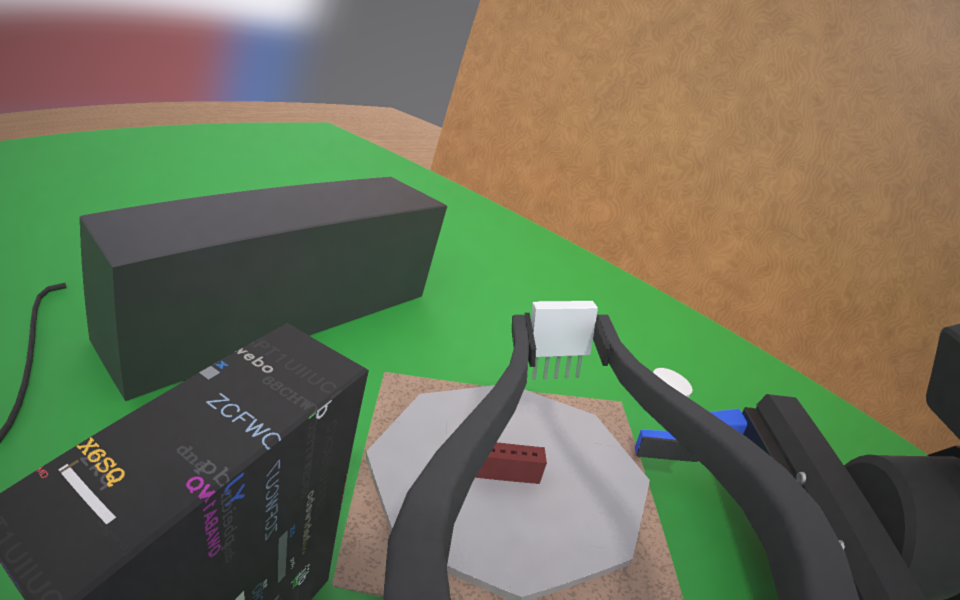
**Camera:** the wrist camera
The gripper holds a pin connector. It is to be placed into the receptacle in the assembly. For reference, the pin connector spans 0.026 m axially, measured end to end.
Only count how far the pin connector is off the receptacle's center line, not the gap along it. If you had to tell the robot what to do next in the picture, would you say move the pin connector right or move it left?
I'd say move it left.
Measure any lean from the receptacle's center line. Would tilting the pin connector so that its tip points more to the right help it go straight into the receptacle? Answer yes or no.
no
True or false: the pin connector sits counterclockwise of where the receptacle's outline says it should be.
True.
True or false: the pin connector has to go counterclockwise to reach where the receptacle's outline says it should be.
False.
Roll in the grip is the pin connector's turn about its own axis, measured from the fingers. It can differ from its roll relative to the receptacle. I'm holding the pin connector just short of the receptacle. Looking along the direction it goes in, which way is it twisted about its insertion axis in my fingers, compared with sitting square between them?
Counterclockwise
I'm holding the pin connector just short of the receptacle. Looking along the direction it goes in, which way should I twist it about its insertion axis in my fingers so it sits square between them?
Clockwise
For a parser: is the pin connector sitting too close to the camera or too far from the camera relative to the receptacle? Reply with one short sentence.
It is too far from the camera.
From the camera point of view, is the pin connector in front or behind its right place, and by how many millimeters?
Behind, 9.5 mm
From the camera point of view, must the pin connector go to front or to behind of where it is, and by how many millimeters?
To front, 9.5 mm
